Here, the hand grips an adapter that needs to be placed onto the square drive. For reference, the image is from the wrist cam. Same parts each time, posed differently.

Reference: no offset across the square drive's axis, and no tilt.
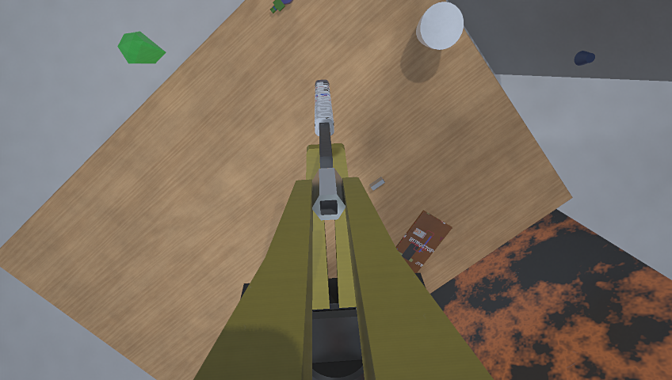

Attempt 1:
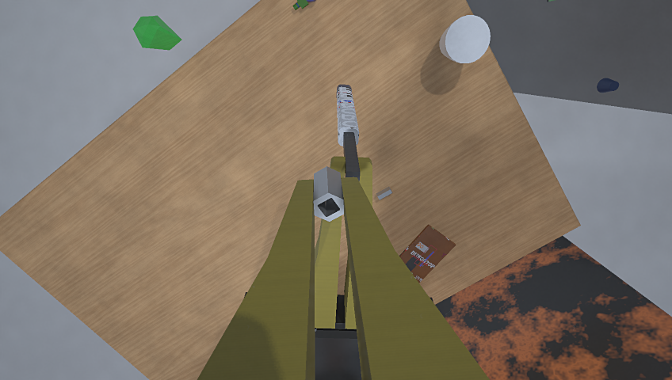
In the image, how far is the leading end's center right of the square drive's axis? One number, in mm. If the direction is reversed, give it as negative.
-11.5
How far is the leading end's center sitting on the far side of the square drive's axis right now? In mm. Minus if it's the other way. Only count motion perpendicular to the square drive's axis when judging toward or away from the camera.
-1.1
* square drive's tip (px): [352, 177]
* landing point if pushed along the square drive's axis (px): [327, 176]

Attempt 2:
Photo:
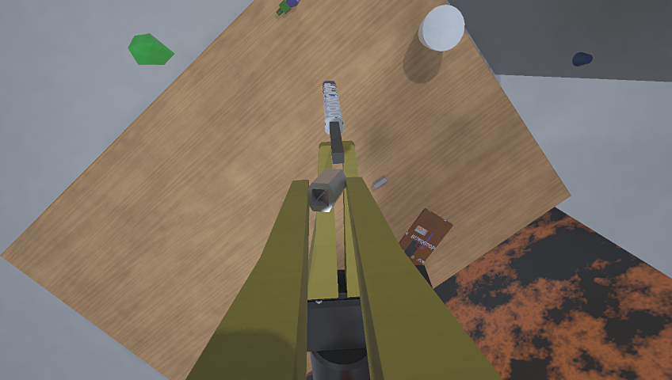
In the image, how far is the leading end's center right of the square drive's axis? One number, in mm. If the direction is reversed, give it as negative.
-3.0
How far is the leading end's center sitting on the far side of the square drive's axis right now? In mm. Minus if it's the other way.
-3.1
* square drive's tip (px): [338, 158]
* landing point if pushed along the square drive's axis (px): [332, 153]

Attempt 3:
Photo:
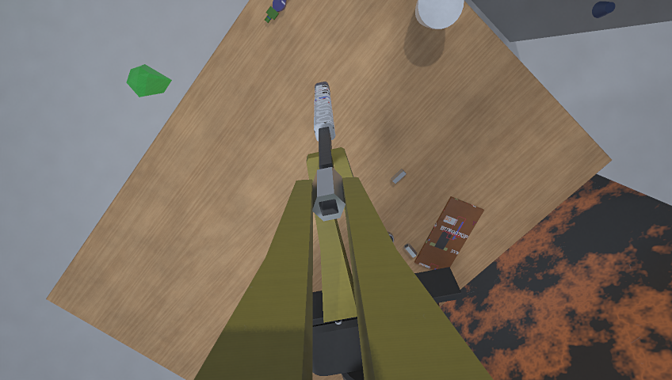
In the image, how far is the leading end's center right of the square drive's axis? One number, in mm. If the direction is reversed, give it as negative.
0.0
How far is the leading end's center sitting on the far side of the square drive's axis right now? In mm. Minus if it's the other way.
-0.1
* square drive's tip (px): [326, 170]
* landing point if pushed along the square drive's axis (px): [326, 169]

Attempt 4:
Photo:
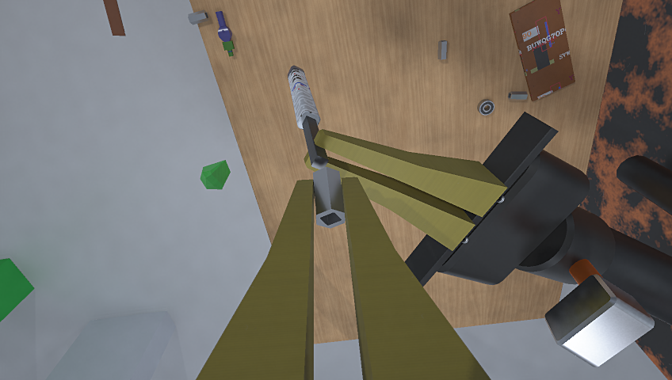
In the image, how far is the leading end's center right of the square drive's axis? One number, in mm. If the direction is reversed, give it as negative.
1.0
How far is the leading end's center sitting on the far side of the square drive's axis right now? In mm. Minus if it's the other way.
0.7
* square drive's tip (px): [320, 163]
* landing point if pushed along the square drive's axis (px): [322, 163]

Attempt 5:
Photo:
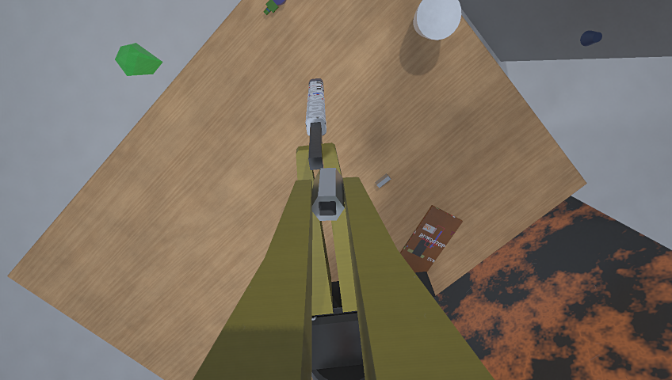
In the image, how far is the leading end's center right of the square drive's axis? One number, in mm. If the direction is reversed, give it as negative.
5.7
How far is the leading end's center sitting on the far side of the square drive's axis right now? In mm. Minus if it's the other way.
2.3
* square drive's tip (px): [315, 163]
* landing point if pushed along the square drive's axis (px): [328, 167]

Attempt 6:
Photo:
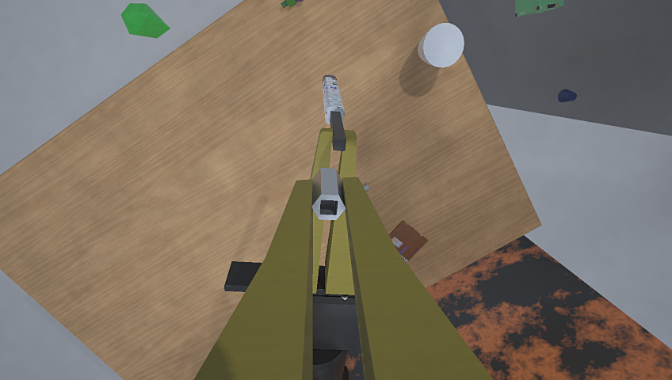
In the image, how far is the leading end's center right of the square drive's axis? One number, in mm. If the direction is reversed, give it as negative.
-7.7
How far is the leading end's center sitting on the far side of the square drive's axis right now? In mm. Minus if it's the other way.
4.4
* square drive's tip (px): [339, 145]
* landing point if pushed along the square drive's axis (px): [325, 154]
